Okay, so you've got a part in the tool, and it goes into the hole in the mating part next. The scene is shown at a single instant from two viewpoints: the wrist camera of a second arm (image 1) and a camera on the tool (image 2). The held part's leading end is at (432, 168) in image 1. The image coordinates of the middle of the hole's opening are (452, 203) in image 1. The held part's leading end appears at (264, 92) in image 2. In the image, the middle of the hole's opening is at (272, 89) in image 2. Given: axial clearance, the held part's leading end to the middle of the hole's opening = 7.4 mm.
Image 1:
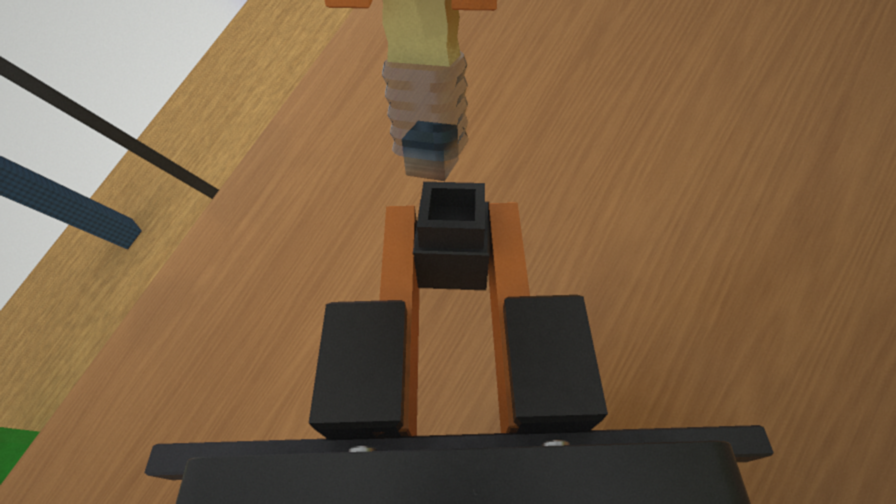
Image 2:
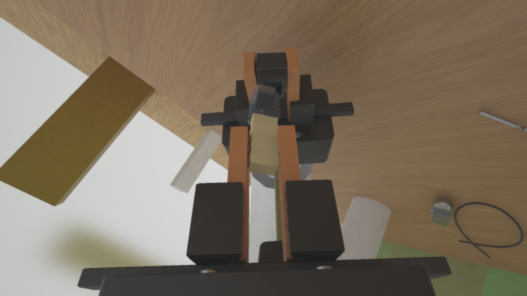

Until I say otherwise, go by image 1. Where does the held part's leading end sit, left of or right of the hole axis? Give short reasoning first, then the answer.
Tip at (432, 168), hole at (452, 203)
Gap along the axis ≈ 7.4 mm
Pushed straight in, it lands at (434, 191)
Its miss has a component of 17.8 px left
Scale that way ≈ 3.94 px/mm
Offset = 17.8 / 3.94 = 4.5 mm
So: Left
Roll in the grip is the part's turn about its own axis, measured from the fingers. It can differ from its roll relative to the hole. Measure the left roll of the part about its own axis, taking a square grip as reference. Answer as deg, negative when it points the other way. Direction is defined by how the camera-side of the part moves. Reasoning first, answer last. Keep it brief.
Across its tip, its midline runs from (414, 166) to (451, 171)
Square in the fingers, that would run from (413, 168) to (452, 168)
So it's rolled about 15° left
So: 15
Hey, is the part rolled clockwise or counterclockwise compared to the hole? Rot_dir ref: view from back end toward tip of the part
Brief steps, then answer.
Across its tip, its midline runs from (414, 166) to (451, 171)
Matched to the hole, that would run from (413, 168) to (452, 168)
So it's rolled about 16° clockwise
So: Clockwise
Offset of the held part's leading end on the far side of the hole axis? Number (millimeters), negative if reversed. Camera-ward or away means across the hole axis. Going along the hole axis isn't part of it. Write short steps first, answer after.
Image 1: tip at (432, 168), hole at (452, 203)
Image 2: tip at (264, 92), hole at (272, 89)
Let g be the gap along the axis, d the offset away from image 1's camera, and s the offset to the right in image 1
s ≈ -4.5 mm
In image 1 it looks 8.7 mm out along the axis: 0.72 g + 0.7 d + 0.02 s = 8.7
In image 2 it looks 1.6 mm out along the axis: 0.69 g - 0.73 d - 0.03 s = 1.6
Solving: g = 7.4 mm, d = 5.0 mm
So: 5.0
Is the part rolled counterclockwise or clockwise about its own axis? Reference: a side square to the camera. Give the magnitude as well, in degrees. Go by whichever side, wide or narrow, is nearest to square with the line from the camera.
Clockwise, 23°
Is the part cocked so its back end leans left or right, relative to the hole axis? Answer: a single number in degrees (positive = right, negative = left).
-1
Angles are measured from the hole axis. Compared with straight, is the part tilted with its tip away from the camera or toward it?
It's tilted with its tip toward the camera.
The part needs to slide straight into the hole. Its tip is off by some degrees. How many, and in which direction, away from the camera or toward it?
10 degrees, toward the camera.
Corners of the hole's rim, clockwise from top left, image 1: (431, 187), (475, 189), (474, 221), (427, 219)
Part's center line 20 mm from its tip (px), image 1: (426, 87)
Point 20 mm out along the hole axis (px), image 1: (451, 137)
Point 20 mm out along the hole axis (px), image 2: (274, 112)
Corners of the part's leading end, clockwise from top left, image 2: (258, 83), (274, 87), (270, 100), (255, 97)
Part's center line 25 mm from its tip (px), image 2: (264, 119)
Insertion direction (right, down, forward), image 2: [-0.03, -0.82, 0.57]
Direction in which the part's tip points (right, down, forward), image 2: [0.01, -0.72, 0.70]
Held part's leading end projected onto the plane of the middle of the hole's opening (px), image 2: (264, 83)
